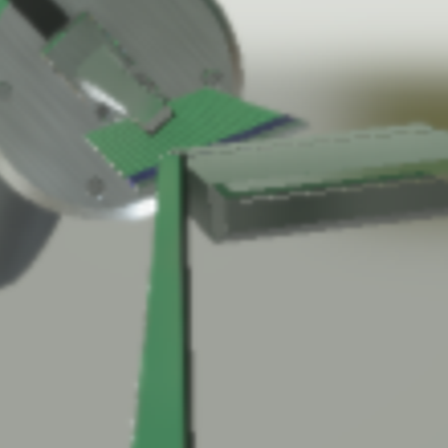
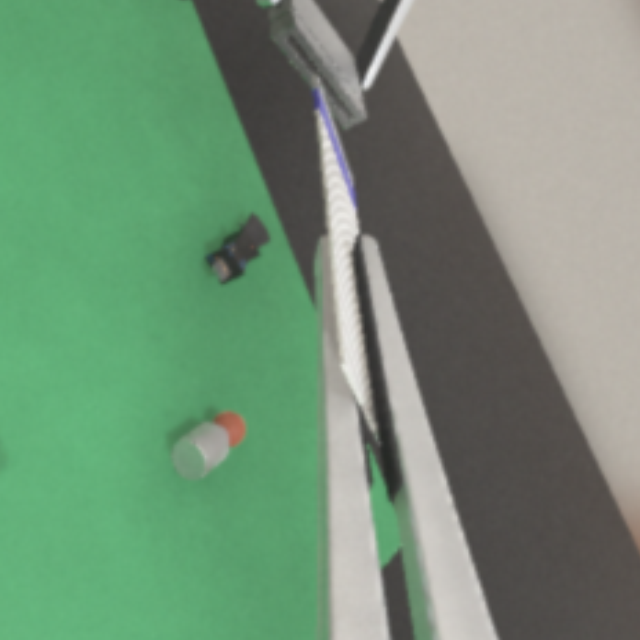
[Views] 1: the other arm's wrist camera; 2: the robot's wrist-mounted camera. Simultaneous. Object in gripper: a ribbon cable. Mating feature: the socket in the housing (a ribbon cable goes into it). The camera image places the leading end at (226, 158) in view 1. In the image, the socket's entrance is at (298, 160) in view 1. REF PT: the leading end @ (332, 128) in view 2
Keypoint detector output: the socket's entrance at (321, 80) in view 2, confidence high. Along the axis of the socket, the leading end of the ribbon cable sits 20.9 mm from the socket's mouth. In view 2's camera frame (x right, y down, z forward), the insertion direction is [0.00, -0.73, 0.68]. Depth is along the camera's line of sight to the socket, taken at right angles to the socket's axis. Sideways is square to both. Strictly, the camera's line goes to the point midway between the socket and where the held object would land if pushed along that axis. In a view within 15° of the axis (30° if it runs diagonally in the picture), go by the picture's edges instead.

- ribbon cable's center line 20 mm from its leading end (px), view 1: (192, 138)
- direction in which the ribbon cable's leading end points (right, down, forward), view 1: [0.20, 0.12, -0.97]
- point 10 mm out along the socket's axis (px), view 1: (275, 148)
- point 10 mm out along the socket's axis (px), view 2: (326, 111)

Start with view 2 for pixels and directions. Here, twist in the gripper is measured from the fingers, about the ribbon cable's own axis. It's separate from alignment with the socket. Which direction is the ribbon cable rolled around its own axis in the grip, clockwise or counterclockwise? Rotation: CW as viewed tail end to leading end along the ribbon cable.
counterclockwise

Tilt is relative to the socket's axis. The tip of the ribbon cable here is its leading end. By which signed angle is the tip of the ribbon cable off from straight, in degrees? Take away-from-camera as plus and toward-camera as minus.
+2°

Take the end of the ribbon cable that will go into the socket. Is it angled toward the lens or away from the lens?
Away from the lens
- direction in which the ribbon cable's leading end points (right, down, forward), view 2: [0.03, -0.71, 0.70]
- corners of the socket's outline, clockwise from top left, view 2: (285, 40), (291, 36), (354, 117), (348, 121)
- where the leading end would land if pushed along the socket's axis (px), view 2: (322, 61)

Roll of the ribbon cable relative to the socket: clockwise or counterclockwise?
clockwise

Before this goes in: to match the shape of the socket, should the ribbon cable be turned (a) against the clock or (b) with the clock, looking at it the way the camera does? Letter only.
a

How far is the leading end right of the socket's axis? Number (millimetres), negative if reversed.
1

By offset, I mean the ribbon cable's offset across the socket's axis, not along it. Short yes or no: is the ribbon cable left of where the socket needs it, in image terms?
No
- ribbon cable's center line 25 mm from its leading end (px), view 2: (344, 227)

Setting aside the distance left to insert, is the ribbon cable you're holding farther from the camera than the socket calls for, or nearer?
Nearer

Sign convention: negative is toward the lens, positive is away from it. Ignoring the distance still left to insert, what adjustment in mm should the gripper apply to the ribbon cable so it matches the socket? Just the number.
5
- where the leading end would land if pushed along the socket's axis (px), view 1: (265, 185)

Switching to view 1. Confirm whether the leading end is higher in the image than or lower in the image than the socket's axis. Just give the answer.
lower

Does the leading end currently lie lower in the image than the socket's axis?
yes
